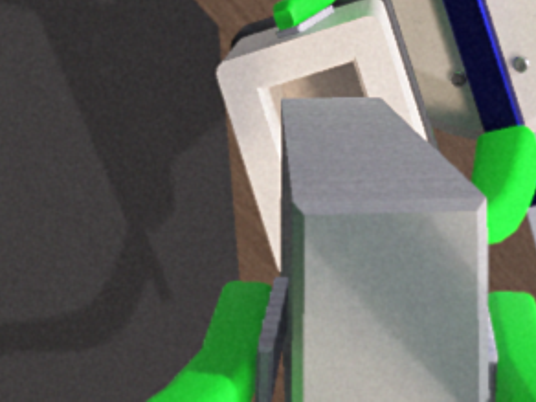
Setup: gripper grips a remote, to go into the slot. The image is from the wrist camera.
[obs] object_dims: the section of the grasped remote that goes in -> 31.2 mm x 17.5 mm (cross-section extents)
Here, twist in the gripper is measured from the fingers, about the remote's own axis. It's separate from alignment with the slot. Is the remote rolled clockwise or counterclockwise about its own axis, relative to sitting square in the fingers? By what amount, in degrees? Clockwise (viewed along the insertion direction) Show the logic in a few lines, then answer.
Across its tip, its midline runs from (286, 188) to (374, 186)
Square in the fingers, that would run from (286, 186) to (374, 189)
So it's rolled about 3° counterclockwise
Answer: counterclockwise, 3°

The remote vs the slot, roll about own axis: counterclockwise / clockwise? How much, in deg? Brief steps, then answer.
Across its tip, its midline runs from (286, 188) to (374, 186)
Matched to the slot, that would run from (288, 202) to (372, 173)
So it's rolled about 18° clockwise
Answer: clockwise, 18°

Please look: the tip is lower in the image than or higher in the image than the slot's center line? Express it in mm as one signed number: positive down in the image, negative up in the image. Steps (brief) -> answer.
Tip at (330, 187), slot at (332, 153)
Gap along the axis ≈ 32.4 mm
Pushed straight in, it lands at (339, 143)
Its miss has a component of 10.4 px up in the image
Scale that way ≈ 4.97 px/mm
Offset = 10.4 / 4.97 = 2.1 mm
Answer: -2.1

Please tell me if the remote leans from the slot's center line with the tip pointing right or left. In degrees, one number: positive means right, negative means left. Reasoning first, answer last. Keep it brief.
Tip at (330, 187)
50 mm back along its center line: (348, 244)
If it were straight, that would be at (310, 290)
The difference has a component of 37.9 px right
At about 7.38 px/mm, that's 37.9 / 7.38 = 5.1 mm
Its back end leans asin(5.1 / 50) = 6° that way, so its tip points left
Answer: -6

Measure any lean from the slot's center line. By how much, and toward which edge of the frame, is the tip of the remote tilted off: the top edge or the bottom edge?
7° toward the bottom edge

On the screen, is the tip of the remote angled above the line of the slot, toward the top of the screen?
No

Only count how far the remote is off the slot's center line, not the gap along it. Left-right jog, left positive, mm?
1.4 mm

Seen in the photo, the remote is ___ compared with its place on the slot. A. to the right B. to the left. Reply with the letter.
A
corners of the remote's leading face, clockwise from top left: (286, 103), (374, 102), (374, 272), (285, 275)
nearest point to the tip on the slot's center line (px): (322, 199)
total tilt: 9°
